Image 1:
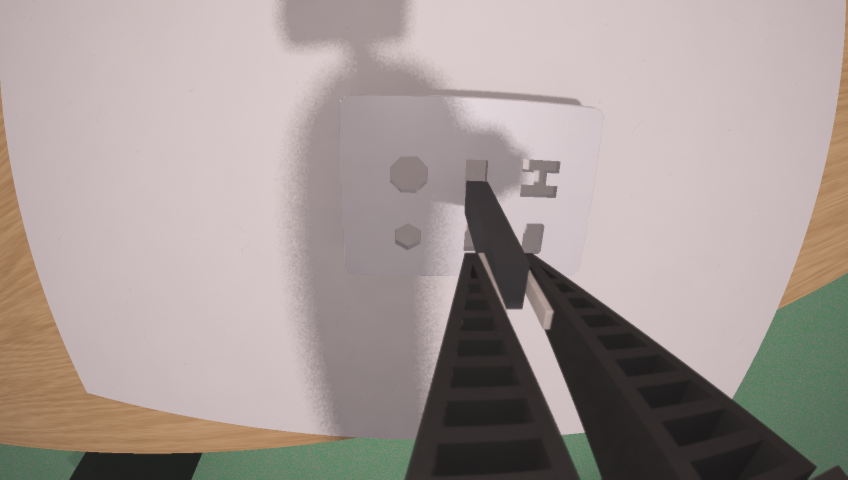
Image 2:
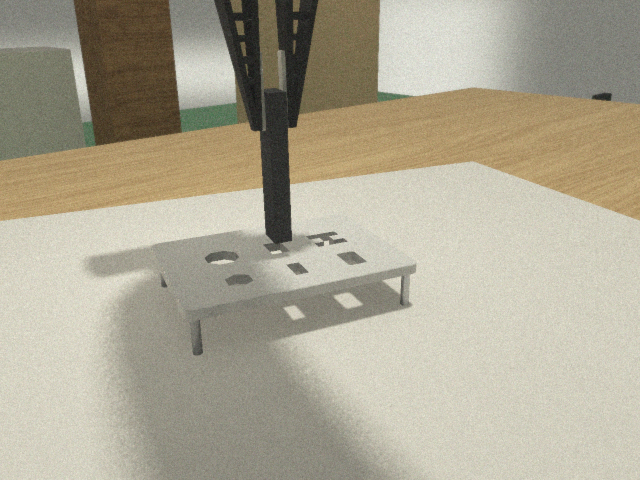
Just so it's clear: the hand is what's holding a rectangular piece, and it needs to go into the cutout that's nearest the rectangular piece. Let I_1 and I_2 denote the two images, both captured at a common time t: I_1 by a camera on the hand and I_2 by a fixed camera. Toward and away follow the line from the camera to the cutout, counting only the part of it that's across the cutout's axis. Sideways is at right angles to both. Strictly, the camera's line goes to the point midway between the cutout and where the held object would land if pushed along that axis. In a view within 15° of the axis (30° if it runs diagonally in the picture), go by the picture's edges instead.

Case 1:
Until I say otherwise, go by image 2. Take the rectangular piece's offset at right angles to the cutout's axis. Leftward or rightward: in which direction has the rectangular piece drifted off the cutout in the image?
Rightward
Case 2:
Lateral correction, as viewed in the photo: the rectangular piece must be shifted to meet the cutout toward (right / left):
Left
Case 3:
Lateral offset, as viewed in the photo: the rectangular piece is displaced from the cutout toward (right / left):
Right
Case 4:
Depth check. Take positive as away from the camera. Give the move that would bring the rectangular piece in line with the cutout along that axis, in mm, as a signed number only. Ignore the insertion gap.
+8
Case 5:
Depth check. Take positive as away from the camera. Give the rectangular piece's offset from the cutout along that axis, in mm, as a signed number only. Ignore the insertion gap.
-8
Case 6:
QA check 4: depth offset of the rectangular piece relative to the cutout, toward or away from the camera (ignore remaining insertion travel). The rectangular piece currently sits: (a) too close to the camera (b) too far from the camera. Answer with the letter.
a
